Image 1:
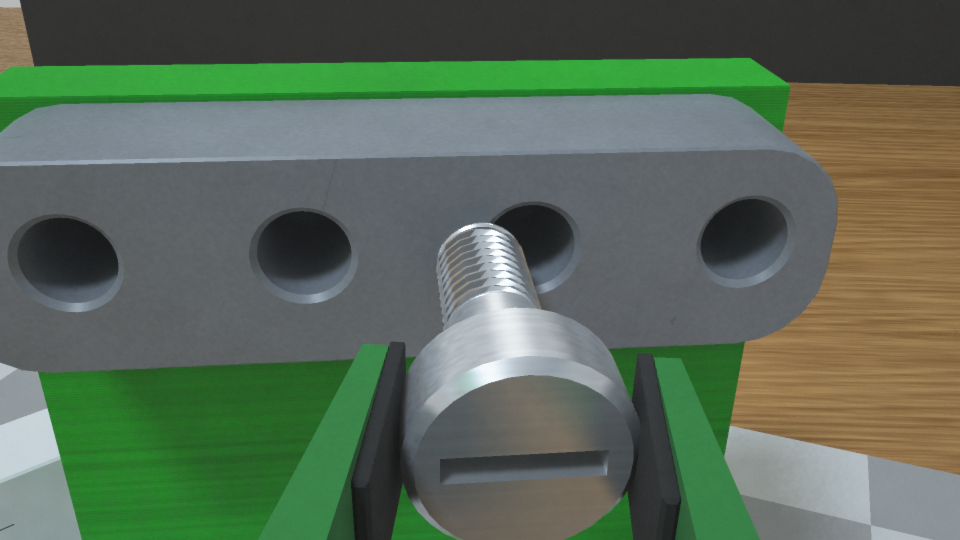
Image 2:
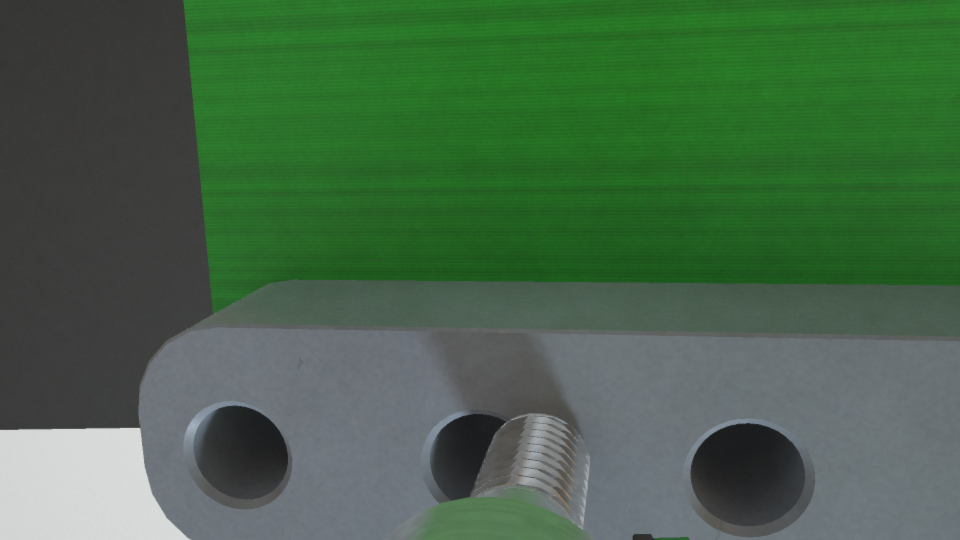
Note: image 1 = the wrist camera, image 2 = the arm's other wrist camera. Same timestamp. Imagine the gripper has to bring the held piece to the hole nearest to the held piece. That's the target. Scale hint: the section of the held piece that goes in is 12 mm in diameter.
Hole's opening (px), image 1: (530,249)
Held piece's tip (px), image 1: (479,260)
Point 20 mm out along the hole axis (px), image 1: (556,326)
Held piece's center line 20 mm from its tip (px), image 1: (496,339)
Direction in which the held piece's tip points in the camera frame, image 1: [-0.10, -0.46, 0.88]
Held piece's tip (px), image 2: (538,459)
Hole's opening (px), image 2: (480,466)
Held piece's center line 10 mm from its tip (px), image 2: (528,499)
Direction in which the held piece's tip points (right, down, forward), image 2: [0.17, -0.21, 0.96]
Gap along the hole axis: 0.1 mm
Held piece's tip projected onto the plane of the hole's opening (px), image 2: (538,458)
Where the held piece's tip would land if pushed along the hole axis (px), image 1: (479,260)
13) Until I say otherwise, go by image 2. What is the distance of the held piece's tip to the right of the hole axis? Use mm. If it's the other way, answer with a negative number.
+6.1
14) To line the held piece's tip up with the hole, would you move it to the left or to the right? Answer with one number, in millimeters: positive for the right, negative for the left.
-6.1
